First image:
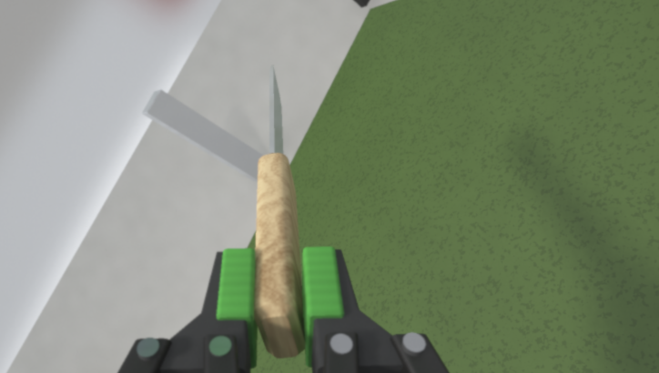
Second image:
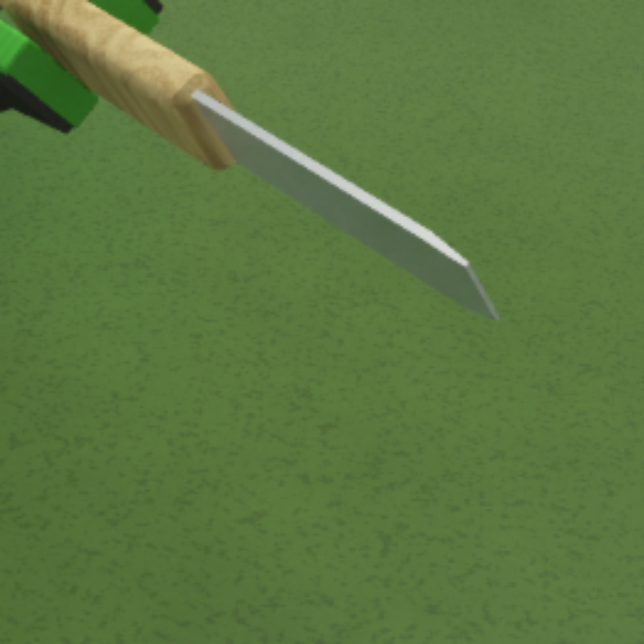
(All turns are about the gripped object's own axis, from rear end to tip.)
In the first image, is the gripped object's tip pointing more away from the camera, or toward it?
away

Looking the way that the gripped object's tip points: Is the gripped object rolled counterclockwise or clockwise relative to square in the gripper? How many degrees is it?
counterclockwise, 10 deg

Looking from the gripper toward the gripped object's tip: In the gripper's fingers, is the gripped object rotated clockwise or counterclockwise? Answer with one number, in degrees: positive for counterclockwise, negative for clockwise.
10
